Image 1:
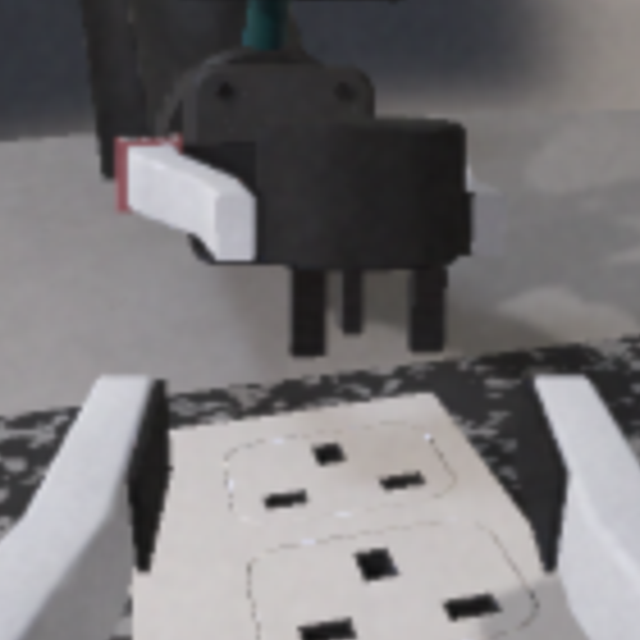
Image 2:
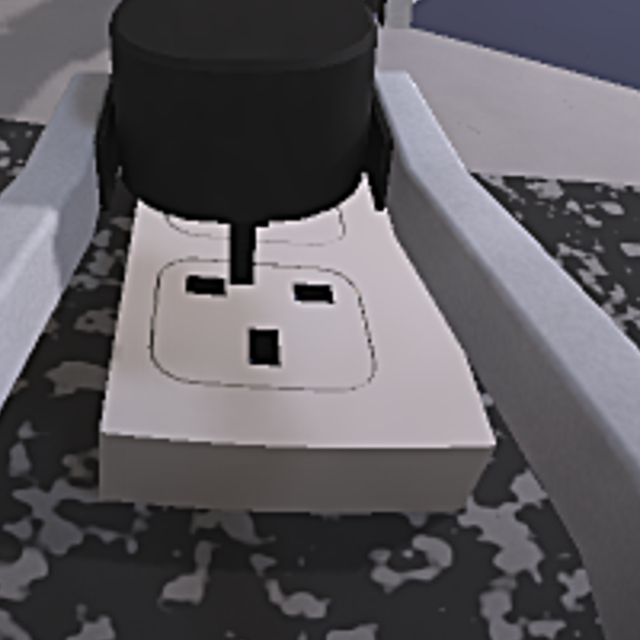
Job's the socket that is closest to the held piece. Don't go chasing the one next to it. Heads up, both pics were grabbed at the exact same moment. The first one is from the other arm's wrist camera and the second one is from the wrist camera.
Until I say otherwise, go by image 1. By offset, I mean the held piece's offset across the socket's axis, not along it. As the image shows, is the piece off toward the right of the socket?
Yes

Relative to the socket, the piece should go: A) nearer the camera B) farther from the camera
A

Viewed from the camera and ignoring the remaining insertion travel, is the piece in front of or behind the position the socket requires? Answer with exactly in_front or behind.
behind

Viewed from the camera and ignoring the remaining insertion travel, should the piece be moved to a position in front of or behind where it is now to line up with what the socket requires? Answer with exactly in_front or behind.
in_front

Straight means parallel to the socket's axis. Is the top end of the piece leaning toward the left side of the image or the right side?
Right side

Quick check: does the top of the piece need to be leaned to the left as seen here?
Yes.

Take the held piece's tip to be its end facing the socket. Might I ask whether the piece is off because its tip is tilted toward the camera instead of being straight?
Yes

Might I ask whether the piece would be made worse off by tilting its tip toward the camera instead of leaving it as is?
Yes

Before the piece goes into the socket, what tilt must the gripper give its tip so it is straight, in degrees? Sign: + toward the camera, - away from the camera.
-4°
